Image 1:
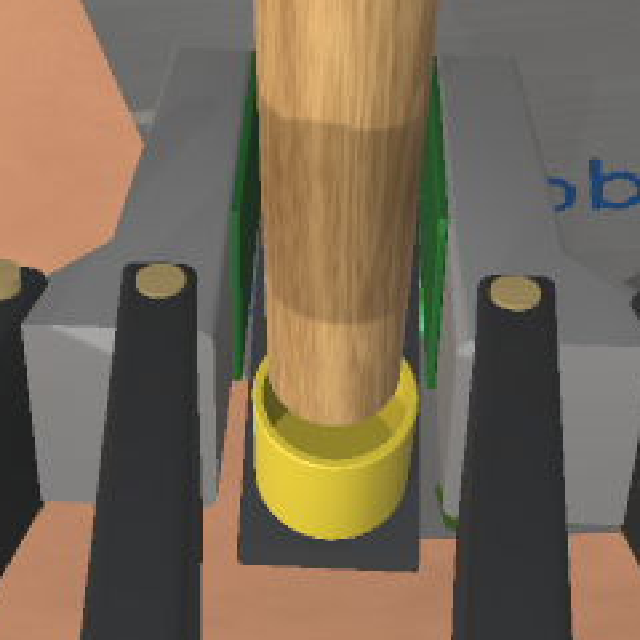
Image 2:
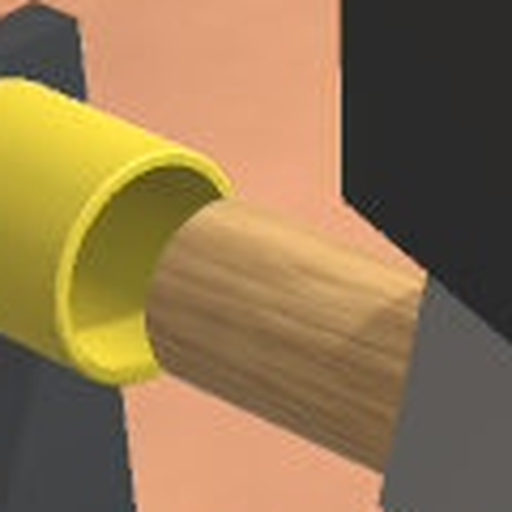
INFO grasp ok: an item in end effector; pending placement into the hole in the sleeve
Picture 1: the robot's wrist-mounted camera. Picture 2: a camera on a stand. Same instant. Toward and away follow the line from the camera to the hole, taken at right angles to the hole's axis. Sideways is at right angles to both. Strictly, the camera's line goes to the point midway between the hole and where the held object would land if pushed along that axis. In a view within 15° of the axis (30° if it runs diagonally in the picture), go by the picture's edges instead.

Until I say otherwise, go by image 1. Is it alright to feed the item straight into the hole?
Yes. It's lined up and straight, so slide it straight in.

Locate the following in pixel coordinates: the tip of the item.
(334, 366)

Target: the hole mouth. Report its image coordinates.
(335, 393)

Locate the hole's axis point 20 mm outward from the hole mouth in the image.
(338, 326)

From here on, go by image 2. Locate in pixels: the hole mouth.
(151, 268)

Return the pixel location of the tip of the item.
(217, 289)

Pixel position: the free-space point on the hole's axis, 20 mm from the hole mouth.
(282, 329)

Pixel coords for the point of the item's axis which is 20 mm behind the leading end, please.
(353, 351)

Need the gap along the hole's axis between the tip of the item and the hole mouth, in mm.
9.9 mm

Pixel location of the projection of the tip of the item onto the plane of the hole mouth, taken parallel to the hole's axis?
(153, 260)

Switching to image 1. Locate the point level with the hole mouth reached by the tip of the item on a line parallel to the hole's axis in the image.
(332, 397)
